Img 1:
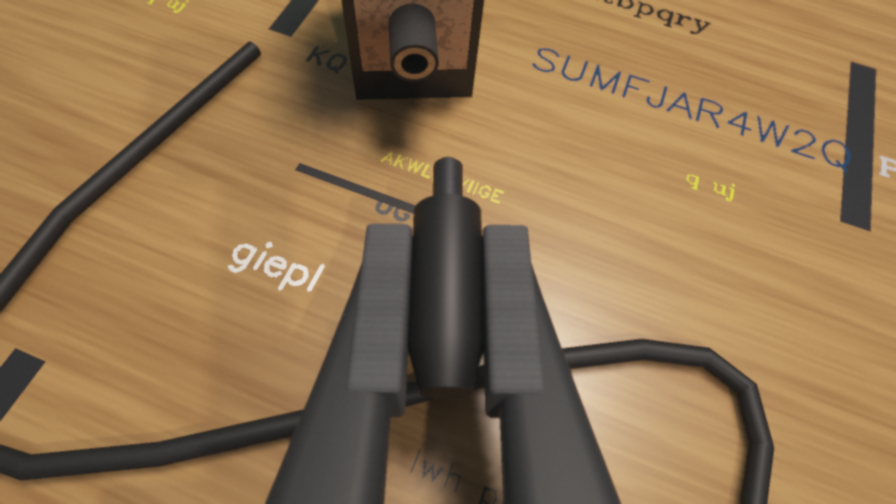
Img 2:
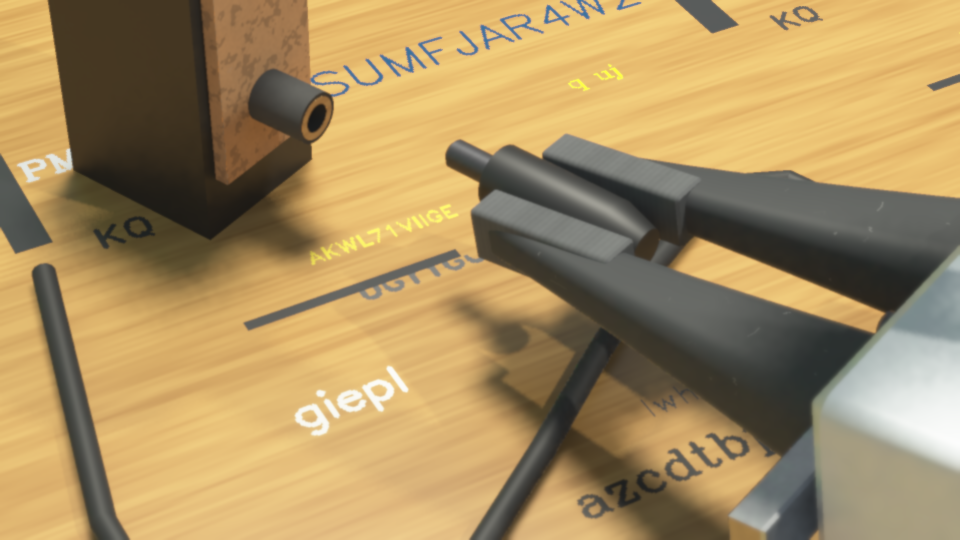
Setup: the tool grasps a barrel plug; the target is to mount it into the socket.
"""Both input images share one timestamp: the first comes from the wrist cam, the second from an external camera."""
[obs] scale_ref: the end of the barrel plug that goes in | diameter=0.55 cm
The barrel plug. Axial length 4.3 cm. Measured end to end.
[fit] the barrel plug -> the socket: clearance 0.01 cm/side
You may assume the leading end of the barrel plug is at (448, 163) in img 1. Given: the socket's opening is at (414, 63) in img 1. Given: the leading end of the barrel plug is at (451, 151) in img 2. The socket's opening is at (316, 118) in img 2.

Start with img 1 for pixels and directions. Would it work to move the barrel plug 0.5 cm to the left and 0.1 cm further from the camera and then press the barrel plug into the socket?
Not yet. Swing the barrel plug's tail end 5° to the right and 2° further from the camera, pivoting on its leading end. Then make that move, and push it straight in.
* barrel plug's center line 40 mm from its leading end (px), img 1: (445, 376)
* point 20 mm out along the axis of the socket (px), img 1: (419, 140)
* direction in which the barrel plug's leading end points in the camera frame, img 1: [0.01, -0.88, 0.48]
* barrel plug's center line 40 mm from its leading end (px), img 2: (633, 243)
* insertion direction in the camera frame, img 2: [-0.82, -0.40, 0.41]
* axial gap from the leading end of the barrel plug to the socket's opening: 2.7 cm
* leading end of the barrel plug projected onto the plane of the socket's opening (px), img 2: (333, 97)
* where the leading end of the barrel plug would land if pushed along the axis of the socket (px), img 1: (438, 57)
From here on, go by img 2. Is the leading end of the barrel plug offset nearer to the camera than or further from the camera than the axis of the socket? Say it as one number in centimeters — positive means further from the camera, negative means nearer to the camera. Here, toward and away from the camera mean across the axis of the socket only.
0.2
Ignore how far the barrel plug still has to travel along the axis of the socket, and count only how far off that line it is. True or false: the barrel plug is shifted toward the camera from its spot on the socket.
False
